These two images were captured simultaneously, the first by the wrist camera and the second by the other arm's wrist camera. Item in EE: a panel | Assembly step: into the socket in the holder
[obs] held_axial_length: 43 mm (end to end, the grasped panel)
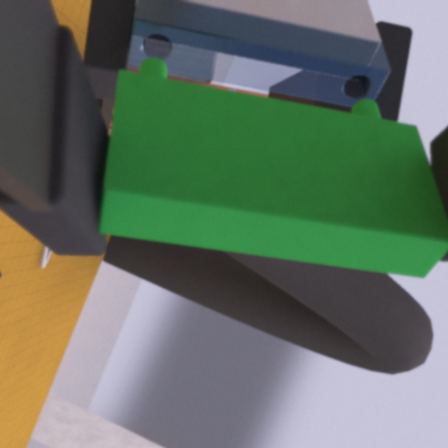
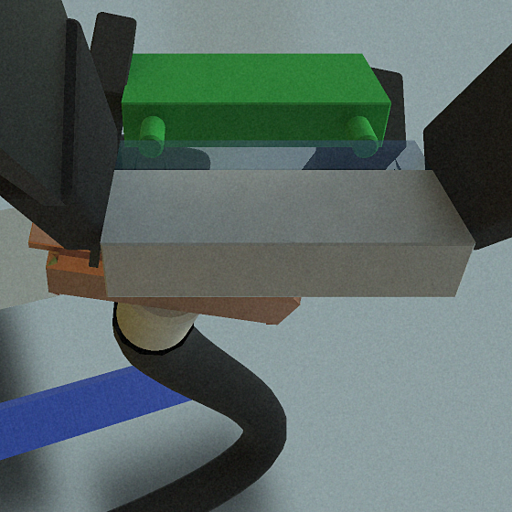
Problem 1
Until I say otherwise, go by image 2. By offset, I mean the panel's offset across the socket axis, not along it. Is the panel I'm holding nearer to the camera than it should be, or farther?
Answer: It's farther than it should be.
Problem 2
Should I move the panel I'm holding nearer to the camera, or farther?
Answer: I should move it nearer.
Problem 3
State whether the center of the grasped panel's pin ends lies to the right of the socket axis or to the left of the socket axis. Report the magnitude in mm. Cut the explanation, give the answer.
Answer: left, 0.8 mm
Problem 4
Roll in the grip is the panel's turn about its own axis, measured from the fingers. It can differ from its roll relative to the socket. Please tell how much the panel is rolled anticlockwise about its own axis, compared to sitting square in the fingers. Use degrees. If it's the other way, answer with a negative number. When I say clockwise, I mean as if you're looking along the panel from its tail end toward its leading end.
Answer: -12
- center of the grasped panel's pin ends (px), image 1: [262, 88]
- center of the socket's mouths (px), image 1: [260, 68]
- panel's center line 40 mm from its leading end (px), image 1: [277, 226]
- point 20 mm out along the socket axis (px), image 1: [266, 124]
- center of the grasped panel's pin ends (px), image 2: [258, 147]
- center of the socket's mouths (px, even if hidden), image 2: [265, 164]
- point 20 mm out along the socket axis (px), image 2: [257, 121]
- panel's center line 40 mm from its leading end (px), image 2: [246, 77]
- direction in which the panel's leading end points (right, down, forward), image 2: [0.00, 0.63, -0.78]
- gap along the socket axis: 9.3 mm
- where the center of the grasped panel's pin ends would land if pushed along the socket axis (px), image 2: [262, 169]
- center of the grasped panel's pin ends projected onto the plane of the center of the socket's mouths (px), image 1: [259, 63]
